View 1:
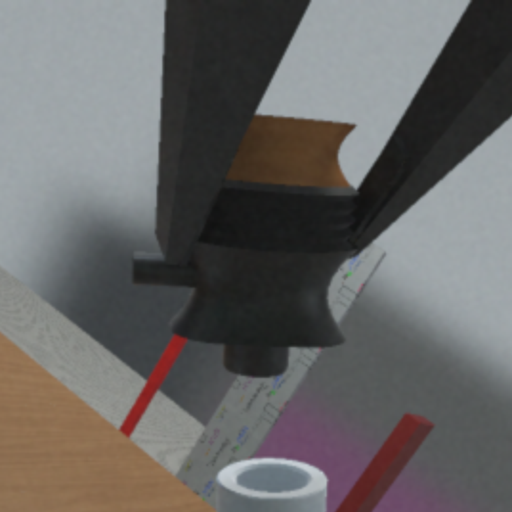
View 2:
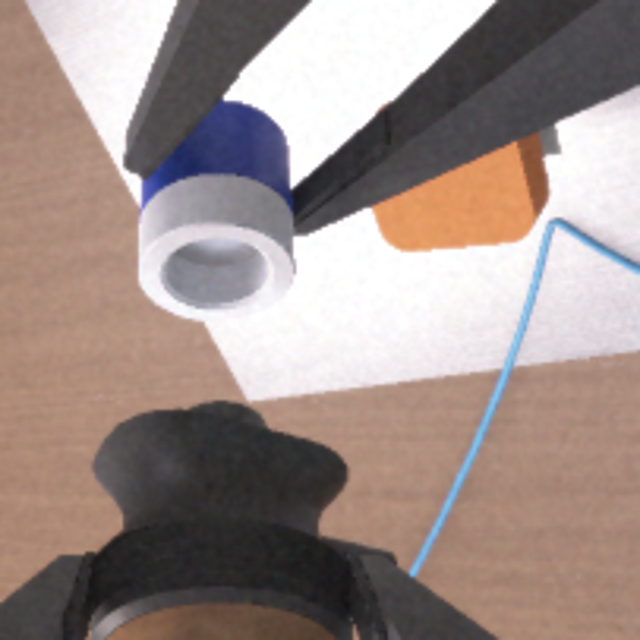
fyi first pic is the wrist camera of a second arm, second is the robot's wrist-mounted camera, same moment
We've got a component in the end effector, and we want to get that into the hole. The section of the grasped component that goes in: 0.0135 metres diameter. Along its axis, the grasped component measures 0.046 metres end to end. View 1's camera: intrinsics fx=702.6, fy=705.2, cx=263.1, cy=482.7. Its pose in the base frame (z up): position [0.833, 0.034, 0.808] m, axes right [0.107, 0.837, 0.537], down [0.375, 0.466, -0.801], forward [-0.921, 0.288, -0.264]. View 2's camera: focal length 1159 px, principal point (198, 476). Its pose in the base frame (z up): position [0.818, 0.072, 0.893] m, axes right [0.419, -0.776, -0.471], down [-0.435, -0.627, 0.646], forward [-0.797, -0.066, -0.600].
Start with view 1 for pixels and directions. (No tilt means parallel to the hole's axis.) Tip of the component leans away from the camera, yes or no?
Yes
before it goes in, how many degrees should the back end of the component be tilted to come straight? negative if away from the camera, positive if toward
-4°
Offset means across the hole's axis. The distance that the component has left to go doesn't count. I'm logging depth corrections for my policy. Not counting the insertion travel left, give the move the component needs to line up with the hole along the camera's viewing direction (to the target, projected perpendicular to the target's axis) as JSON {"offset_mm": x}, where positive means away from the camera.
{"offset_mm": -5.8}
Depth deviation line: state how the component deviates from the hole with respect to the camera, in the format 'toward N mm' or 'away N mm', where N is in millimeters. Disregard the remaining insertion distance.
away 5.8 mm
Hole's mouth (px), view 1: (272, 476)
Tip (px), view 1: (255, 367)
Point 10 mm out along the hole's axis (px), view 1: (273, 431)
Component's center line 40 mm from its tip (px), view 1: (270, 153)
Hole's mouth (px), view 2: (216, 275)
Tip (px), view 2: (220, 428)
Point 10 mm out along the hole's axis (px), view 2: (217, 331)
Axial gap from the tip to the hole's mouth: 21.7 mm
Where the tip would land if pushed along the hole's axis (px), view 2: (219, 305)
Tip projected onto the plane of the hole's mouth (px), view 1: (253, 466)
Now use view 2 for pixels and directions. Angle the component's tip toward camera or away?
toward
